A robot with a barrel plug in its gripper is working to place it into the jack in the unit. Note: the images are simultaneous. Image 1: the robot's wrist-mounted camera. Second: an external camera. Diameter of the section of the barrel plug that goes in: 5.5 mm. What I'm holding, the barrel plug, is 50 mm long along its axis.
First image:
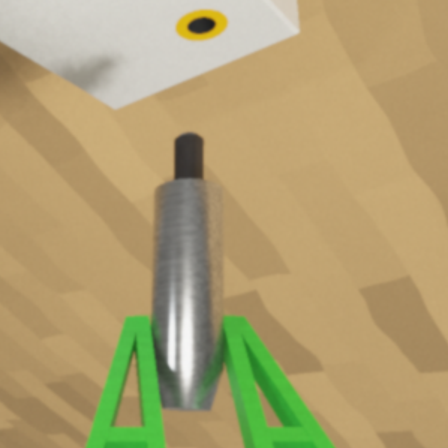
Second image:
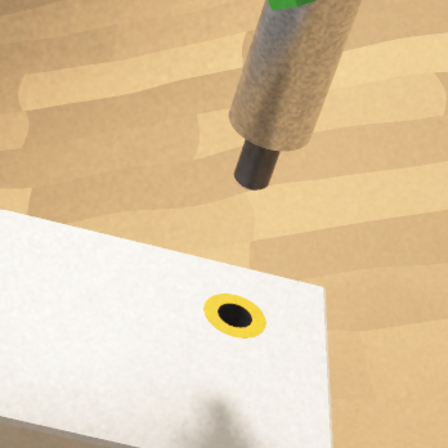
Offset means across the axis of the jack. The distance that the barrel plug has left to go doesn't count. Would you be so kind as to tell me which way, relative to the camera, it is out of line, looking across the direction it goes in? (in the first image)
Toward the camera
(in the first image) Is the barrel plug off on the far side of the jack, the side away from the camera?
No
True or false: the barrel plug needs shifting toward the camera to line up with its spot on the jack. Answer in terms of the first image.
False
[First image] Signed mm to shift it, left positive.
-3.4 mm
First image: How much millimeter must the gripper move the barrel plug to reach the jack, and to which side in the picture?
3.4 mm to the right
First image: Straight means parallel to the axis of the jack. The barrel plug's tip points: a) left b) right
b
